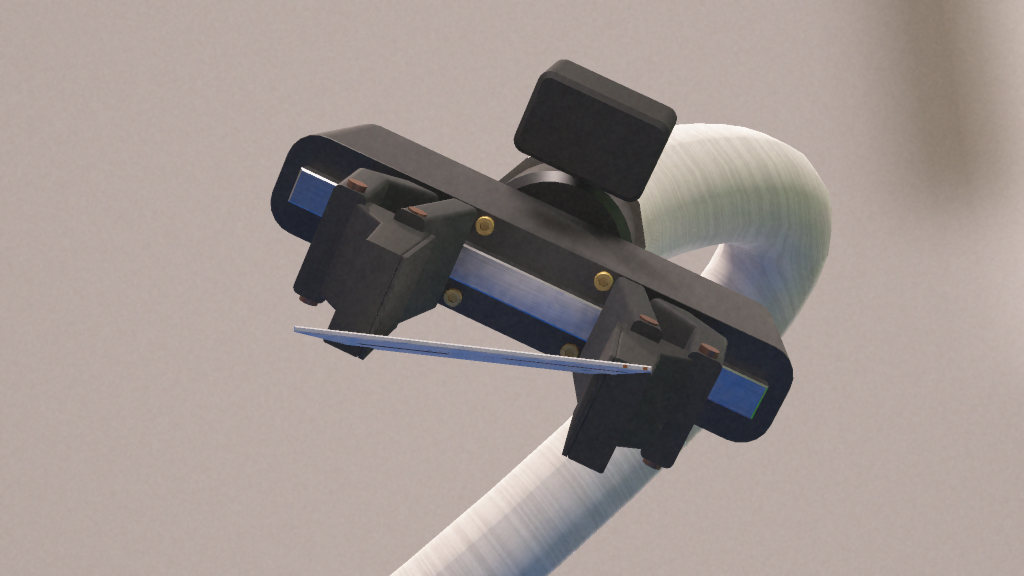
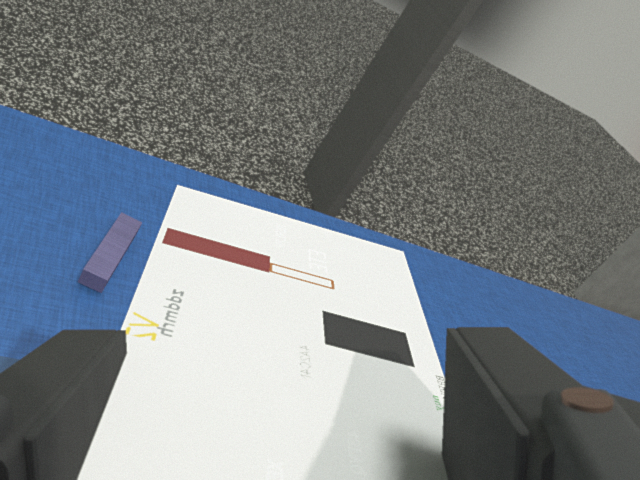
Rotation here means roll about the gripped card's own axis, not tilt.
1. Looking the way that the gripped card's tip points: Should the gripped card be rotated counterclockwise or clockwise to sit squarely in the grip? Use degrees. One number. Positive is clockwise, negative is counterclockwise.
-19

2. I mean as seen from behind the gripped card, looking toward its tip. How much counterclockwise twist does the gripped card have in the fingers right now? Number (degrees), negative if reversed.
-19

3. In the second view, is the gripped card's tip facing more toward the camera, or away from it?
away

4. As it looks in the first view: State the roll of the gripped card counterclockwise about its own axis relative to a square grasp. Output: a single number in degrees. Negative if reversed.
19
